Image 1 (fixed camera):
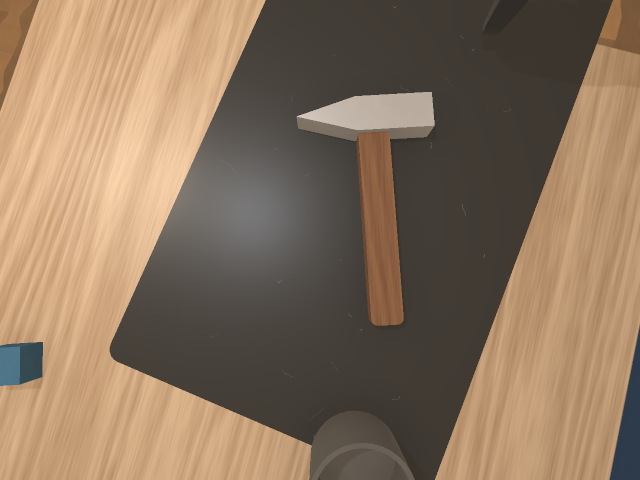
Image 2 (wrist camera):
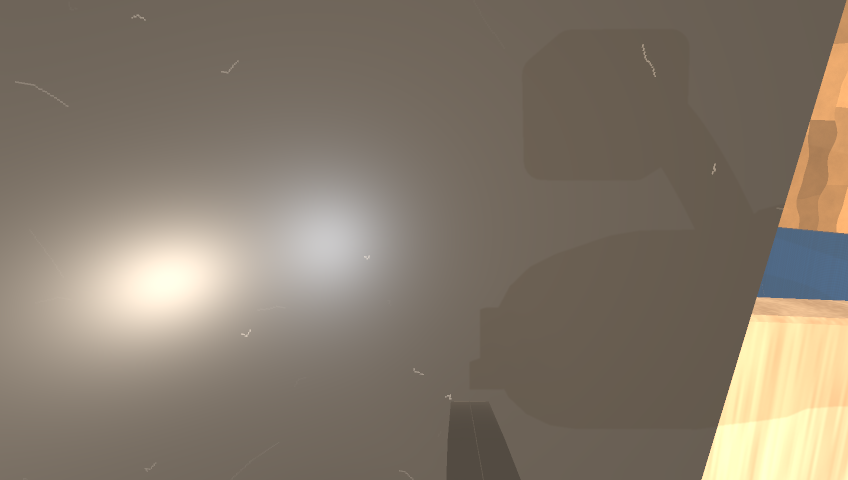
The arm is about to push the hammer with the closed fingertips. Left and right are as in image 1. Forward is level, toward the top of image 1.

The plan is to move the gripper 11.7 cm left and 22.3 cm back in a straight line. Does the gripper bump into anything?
Yes.
